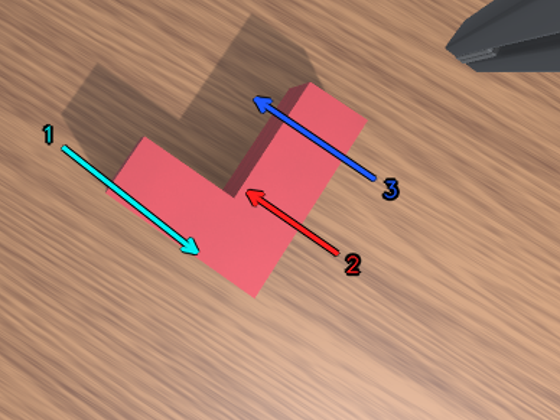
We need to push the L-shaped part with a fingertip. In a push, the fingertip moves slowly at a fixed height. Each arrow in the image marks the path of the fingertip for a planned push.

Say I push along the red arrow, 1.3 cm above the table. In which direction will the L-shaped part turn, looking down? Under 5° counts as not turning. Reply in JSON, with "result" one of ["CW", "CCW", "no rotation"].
{"result": "no rotation"}
